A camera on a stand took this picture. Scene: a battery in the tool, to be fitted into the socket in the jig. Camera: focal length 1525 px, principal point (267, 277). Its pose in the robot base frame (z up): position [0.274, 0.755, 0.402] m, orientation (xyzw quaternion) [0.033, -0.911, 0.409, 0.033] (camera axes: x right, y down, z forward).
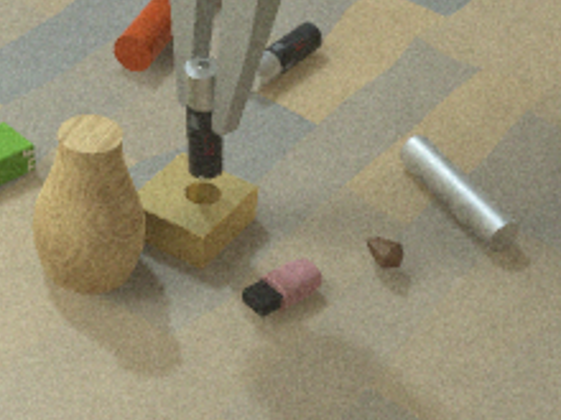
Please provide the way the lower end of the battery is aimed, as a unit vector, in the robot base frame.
[-0.08, -0.04, -1.00]
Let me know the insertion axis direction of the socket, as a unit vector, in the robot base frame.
[0.00, 0.00, -1.00]
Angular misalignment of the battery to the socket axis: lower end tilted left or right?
Right
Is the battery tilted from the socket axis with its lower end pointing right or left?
Right
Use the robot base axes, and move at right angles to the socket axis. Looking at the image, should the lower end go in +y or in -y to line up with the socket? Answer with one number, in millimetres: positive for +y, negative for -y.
0
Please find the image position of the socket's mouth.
(203, 193)
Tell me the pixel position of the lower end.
(205, 168)
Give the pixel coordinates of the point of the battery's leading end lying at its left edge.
(187, 168)
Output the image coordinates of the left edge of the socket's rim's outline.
(184, 191)
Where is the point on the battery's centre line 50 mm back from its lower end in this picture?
(203, 66)
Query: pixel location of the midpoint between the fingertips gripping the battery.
(207, 118)
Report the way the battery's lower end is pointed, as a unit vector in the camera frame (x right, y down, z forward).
[-0.01, 0.72, 0.69]
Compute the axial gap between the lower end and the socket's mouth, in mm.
12 mm
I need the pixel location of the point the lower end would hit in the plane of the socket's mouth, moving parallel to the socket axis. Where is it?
(203, 192)
